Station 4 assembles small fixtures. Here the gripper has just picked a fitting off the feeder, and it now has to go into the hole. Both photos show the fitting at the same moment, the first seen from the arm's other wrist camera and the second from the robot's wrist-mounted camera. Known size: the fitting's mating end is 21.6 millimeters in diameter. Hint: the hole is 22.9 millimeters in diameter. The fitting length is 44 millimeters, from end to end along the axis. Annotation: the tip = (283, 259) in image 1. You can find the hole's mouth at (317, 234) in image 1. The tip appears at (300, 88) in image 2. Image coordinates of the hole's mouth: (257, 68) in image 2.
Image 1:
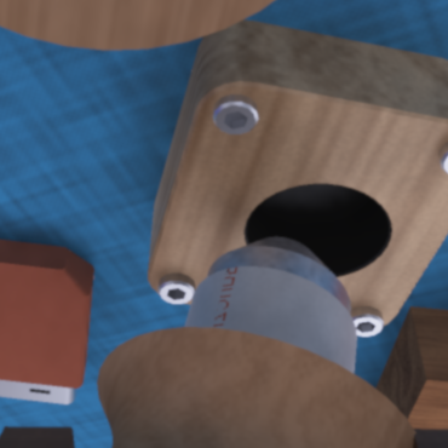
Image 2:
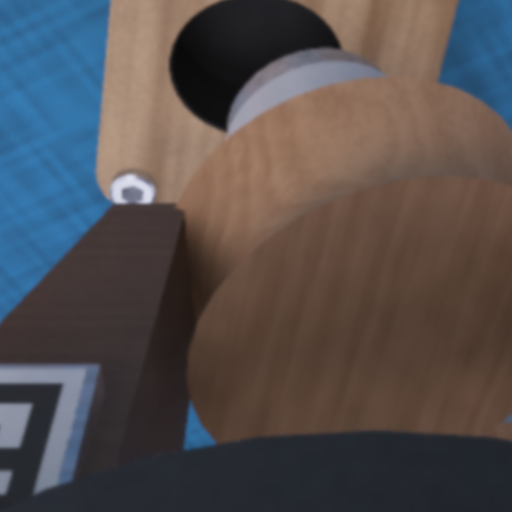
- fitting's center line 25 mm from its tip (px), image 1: (255, 413)
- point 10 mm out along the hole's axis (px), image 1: (324, 287)
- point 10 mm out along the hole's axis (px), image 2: (255, 114)
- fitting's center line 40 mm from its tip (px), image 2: (384, 312)
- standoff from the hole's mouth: 5 mm
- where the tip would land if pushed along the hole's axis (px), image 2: (300, 65)
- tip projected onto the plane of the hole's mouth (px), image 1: (281, 232)
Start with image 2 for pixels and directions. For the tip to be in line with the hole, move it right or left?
left
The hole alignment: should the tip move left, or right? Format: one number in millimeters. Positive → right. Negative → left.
-6
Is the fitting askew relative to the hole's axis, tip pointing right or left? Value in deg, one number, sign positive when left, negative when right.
12
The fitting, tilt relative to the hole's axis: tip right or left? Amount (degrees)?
left, 12 degrees
